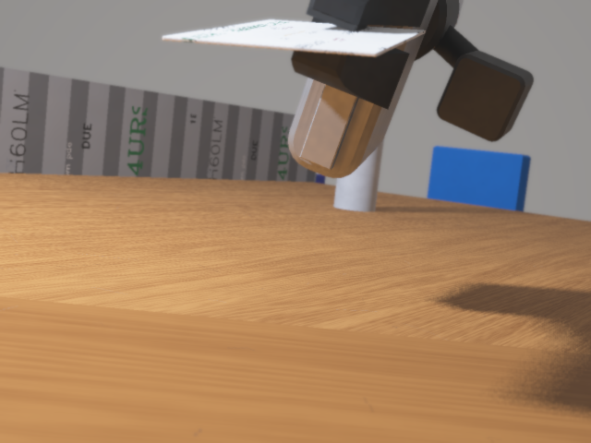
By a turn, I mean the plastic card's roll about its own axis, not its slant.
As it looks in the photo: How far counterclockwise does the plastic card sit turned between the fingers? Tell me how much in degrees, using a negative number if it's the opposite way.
16.5
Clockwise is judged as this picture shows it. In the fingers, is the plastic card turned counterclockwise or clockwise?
counterclockwise
